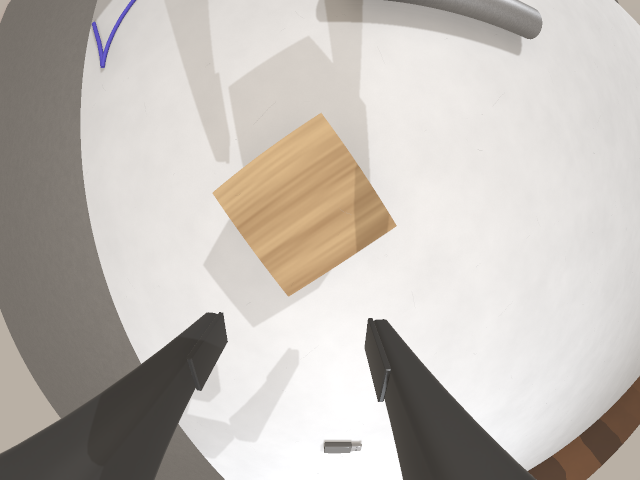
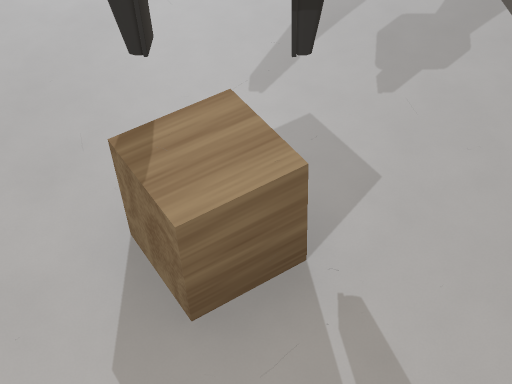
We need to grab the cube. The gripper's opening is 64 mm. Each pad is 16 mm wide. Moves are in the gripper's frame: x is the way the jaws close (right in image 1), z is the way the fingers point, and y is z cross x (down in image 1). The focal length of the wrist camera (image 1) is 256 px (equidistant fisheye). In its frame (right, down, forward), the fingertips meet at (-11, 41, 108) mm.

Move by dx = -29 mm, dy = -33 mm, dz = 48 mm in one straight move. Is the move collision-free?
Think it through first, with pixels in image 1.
Path of the gripper's tip: (294, 332) to (253, 237)
Height above the table: 76 mm to 29 mm
After 35 mm, a finger hits the cube at (332, 268).
Answer: No.
